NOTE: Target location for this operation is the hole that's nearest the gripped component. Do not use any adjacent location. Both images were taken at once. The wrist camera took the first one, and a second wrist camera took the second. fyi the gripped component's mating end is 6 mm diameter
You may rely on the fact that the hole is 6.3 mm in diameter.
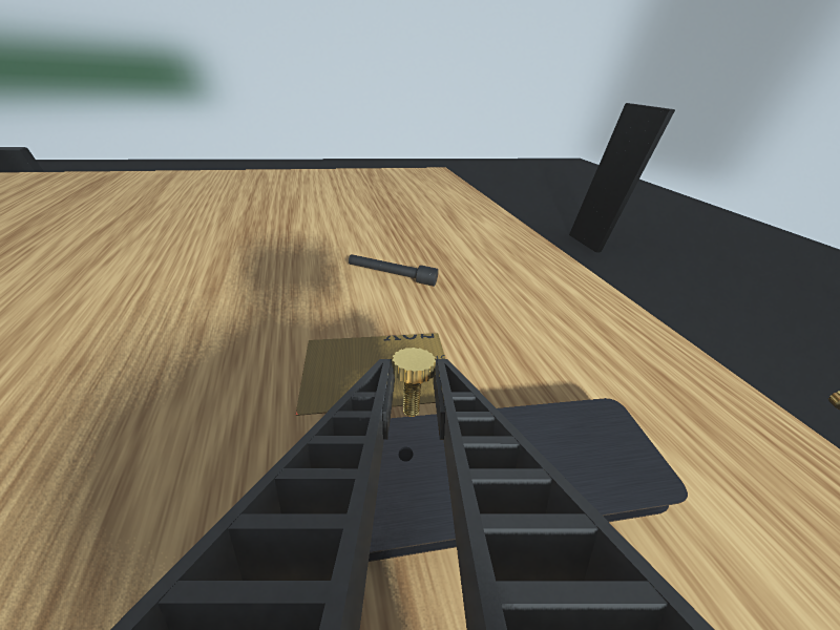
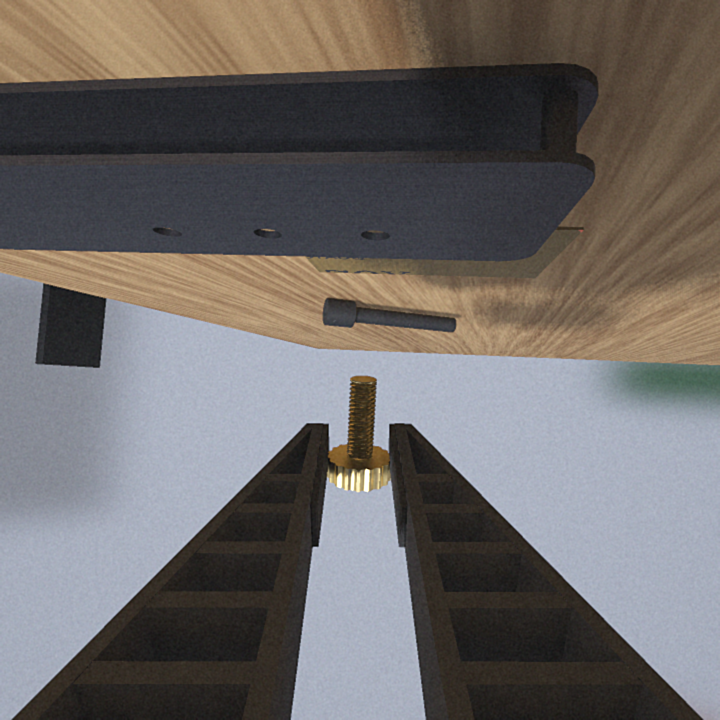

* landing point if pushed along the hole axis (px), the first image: (407, 451)
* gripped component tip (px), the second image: (363, 378)
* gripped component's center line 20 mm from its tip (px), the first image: (413, 364)
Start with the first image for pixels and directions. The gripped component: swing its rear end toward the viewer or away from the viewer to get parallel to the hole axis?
toward
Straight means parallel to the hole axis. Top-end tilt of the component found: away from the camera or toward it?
The top end is tilted 16° away from the camera.
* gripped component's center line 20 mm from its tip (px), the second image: (359, 465)
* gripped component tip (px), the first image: (411, 411)
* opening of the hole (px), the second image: (375, 235)
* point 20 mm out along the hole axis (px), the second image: (369, 328)
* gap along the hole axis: 3.06 cm
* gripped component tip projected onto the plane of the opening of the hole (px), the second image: (372, 237)
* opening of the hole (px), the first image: (405, 454)
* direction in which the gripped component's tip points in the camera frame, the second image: [0.05, -0.97, -0.22]
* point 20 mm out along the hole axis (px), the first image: (408, 429)
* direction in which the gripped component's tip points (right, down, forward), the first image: [-0.05, 0.91, 0.42]
